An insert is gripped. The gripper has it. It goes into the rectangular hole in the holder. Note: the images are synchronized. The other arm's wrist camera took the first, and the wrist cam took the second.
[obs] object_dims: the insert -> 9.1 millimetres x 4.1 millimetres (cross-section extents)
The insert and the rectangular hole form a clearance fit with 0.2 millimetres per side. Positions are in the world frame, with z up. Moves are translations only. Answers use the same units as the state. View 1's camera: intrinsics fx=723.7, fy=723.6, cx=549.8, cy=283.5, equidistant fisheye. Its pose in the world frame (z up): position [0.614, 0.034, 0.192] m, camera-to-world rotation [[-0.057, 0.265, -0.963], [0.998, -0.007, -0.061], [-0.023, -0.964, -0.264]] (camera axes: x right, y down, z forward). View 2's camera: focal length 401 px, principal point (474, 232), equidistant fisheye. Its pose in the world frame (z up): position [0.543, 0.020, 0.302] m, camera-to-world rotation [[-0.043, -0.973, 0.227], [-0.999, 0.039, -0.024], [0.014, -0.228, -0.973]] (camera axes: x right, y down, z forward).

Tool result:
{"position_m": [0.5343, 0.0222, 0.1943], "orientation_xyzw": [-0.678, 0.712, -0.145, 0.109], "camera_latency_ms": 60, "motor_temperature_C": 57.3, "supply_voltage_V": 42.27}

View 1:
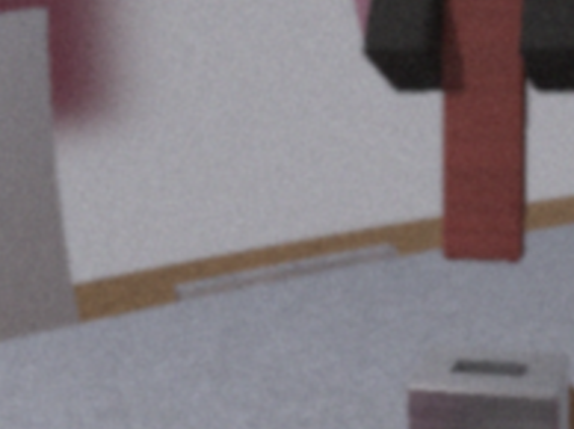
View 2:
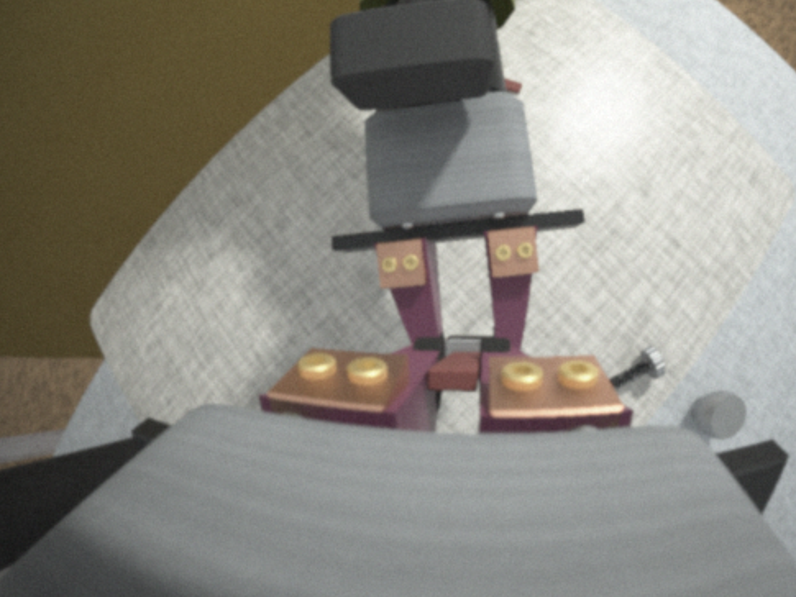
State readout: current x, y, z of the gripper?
[0.5343, 0.0222, 0.1943]
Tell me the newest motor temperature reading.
57.3 C
